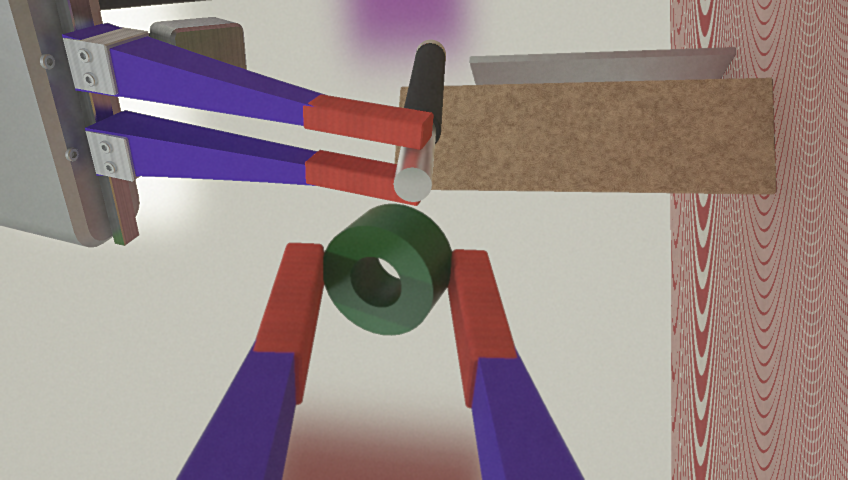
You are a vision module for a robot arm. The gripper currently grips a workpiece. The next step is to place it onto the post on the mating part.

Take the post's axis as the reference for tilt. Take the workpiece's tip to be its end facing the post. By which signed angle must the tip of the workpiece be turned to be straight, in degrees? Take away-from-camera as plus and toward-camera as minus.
-5°
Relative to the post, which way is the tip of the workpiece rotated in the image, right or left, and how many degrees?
Right, 19 degrees
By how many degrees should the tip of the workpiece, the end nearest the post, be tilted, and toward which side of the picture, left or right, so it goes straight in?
19° to the left
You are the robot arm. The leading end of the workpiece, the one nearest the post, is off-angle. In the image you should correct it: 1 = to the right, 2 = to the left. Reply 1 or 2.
2
